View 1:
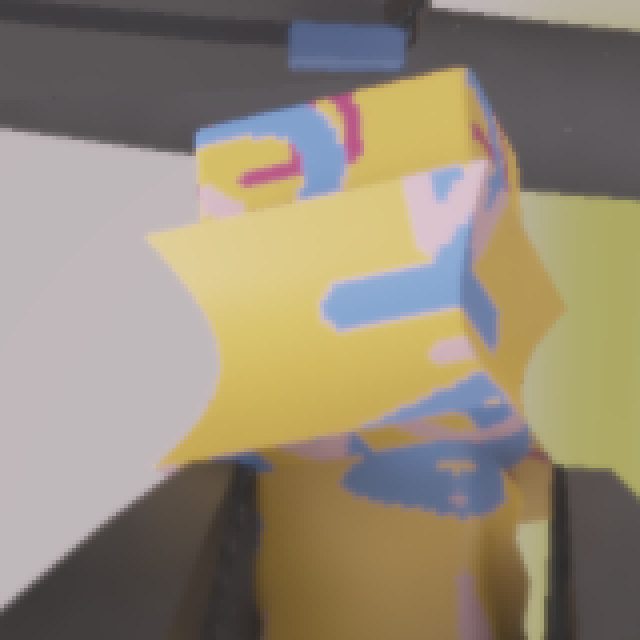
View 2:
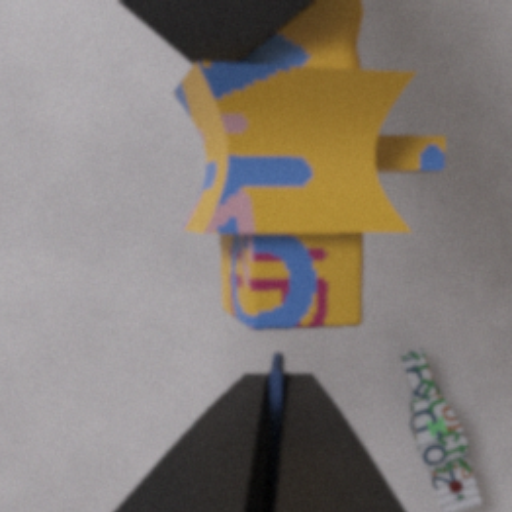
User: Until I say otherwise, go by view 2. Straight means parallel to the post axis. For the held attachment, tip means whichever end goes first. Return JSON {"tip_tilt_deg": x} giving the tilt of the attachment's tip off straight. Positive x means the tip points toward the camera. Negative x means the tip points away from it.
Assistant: {"tip_tilt_deg": 6.6}
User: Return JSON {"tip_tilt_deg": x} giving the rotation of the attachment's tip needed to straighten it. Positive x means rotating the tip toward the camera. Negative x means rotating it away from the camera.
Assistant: {"tip_tilt_deg": -6.6}
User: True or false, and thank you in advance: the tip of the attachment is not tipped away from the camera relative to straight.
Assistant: True
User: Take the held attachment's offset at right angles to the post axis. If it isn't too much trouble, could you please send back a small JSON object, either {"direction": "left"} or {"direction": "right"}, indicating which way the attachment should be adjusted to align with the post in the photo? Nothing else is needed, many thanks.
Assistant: {"direction": "left"}
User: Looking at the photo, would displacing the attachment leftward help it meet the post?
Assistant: Yes
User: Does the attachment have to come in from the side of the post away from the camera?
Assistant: Yes
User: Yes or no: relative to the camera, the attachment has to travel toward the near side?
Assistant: Yes
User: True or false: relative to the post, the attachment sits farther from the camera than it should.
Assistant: True
